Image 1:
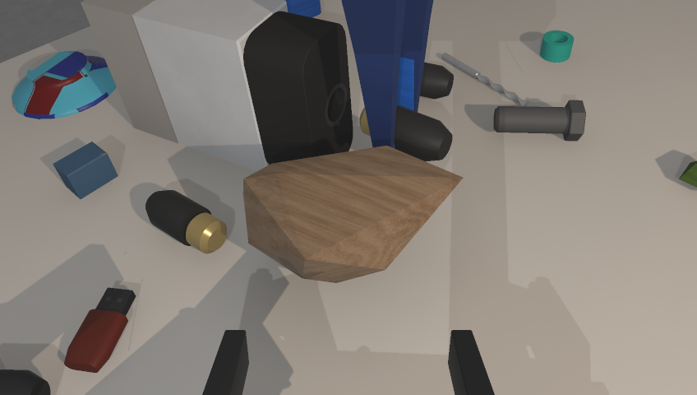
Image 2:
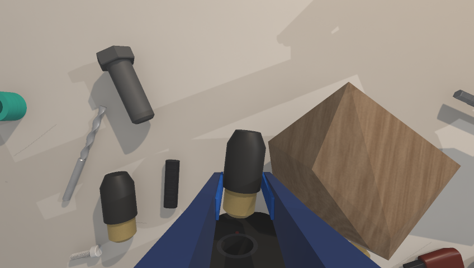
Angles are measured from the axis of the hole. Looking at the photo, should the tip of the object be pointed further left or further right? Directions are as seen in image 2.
It should be pointed further right.
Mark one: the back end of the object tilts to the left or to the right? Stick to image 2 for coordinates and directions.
right
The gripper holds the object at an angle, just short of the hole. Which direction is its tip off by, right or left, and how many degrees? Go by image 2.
Left, 7.6 degrees
